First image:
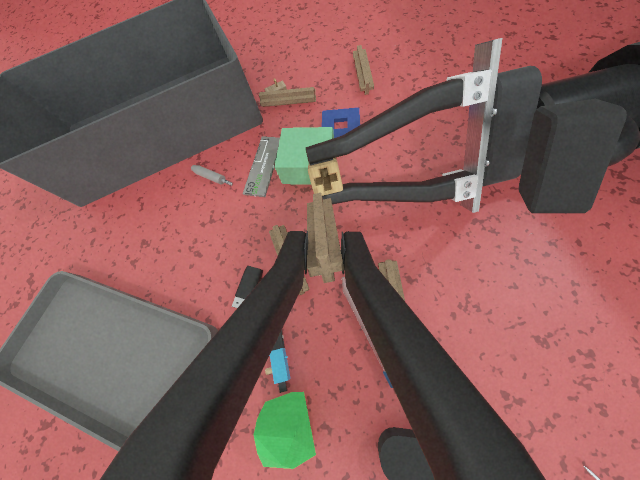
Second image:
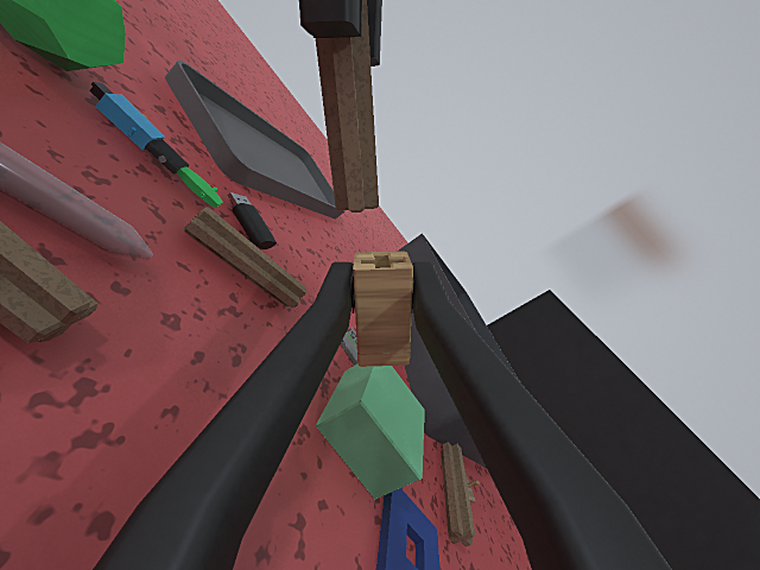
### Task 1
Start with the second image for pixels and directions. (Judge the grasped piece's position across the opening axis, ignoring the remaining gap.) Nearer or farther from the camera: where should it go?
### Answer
nearer
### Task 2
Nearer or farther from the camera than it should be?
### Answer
farther
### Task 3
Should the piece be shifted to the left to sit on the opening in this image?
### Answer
No
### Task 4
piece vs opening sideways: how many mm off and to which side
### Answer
8 mm, left
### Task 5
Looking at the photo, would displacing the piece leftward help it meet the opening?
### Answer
No
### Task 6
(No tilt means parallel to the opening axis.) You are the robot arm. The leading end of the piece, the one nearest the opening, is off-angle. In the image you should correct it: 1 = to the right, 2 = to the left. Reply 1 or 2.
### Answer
2
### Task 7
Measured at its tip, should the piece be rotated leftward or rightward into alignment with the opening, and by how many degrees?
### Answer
Leftward, 3°
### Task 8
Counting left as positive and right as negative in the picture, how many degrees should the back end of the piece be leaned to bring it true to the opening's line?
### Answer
-3°
